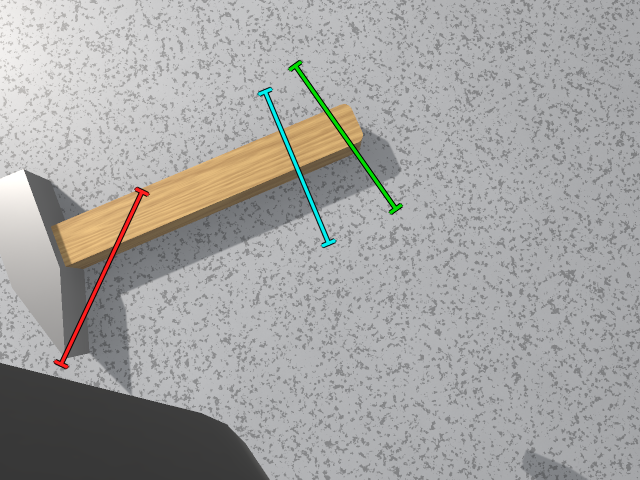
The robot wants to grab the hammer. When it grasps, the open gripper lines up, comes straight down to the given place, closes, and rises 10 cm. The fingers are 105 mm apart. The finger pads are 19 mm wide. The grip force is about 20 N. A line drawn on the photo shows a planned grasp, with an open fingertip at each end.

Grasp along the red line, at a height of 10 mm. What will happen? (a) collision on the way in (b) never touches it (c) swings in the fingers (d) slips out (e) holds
a
